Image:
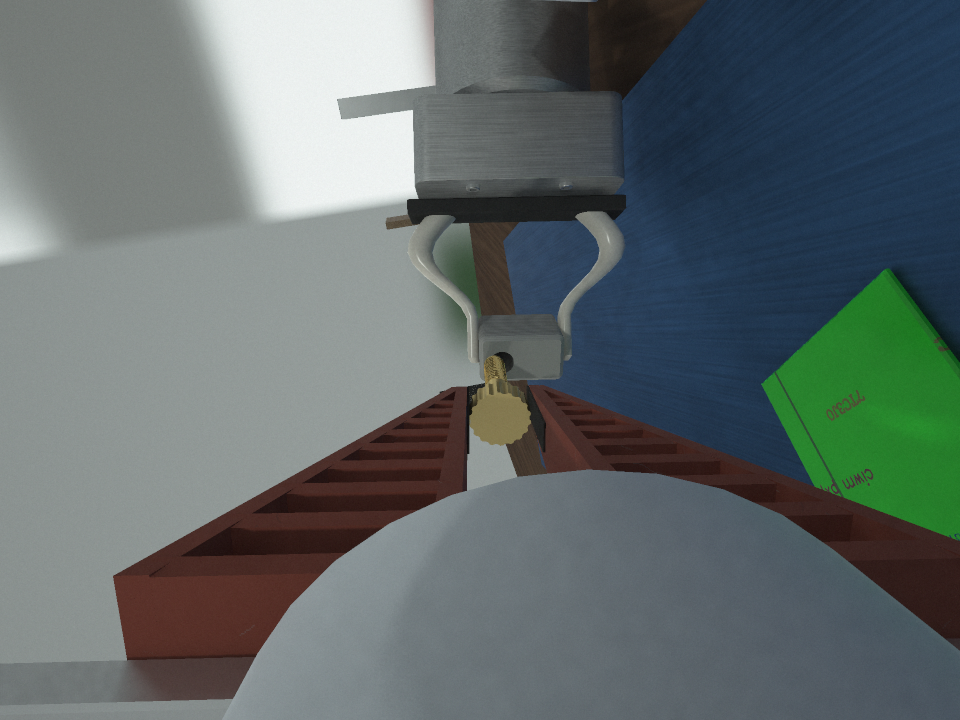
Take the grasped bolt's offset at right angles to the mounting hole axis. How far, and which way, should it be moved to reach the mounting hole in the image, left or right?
3.0 mm right

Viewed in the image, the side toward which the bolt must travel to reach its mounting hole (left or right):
Right

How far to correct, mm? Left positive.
-3.0 mm
